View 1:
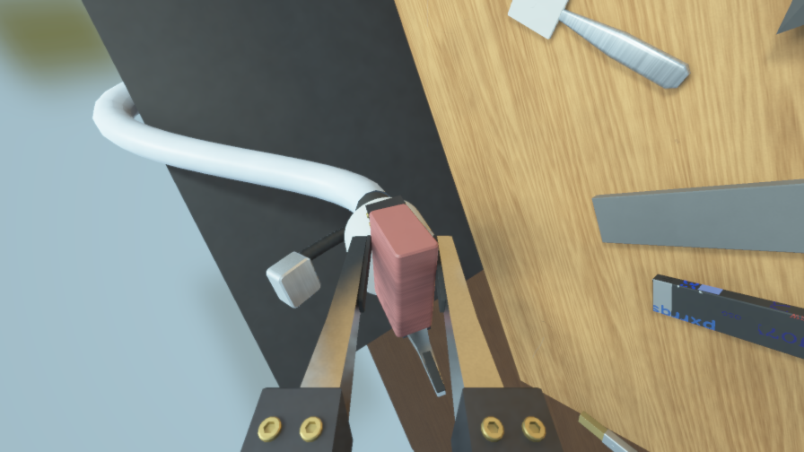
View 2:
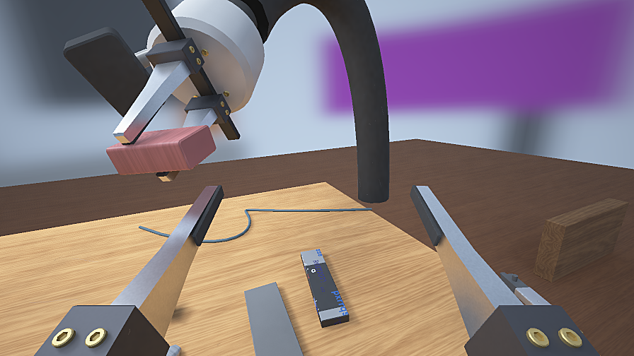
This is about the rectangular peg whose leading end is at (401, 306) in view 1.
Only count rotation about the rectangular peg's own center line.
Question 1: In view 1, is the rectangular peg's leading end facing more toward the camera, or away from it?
away

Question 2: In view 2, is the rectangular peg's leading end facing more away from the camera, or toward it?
toward

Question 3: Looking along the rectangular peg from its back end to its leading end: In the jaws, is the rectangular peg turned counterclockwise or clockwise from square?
counterclockwise

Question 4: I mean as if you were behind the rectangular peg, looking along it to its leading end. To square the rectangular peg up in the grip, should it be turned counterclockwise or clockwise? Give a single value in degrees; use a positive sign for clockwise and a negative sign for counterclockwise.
23

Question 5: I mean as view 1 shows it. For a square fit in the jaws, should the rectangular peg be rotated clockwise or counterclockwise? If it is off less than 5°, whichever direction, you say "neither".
clockwise
